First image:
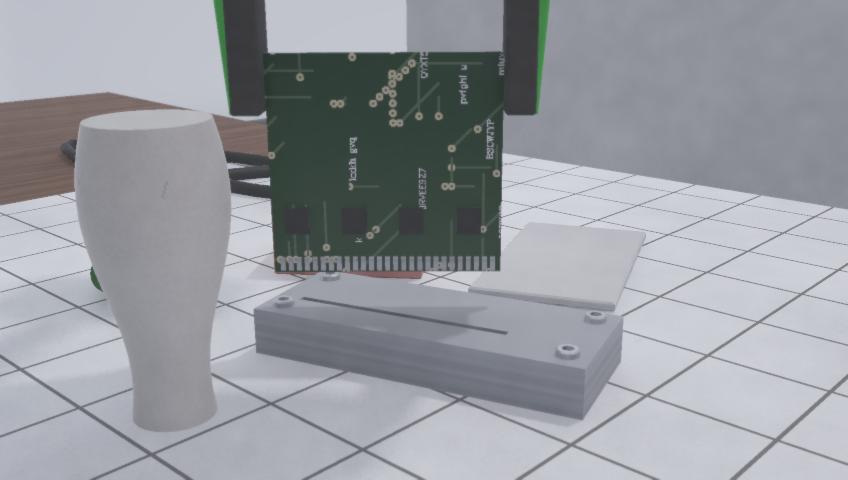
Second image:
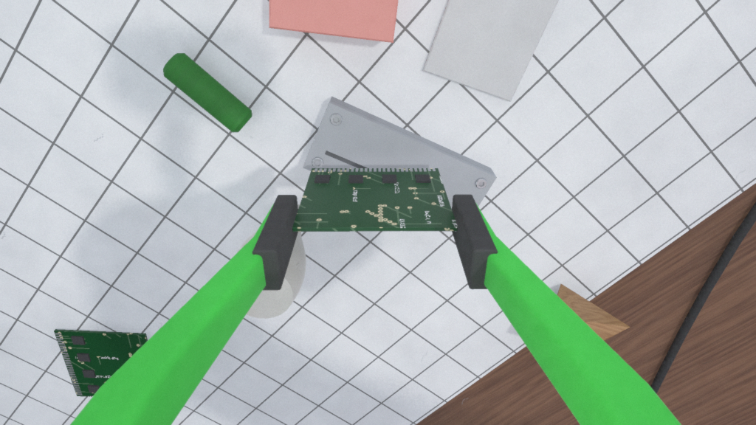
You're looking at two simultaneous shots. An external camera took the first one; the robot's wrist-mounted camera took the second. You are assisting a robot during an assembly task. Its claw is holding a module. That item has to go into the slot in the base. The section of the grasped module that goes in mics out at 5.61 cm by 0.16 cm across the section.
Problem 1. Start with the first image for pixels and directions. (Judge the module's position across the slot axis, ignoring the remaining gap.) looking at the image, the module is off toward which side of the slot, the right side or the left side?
the left side
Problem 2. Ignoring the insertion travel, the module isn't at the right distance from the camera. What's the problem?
It's too far from the camera.
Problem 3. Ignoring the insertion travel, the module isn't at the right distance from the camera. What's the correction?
Bring it closer to the camera.
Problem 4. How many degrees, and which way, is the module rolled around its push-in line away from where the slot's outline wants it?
24.7° counterclockwise.
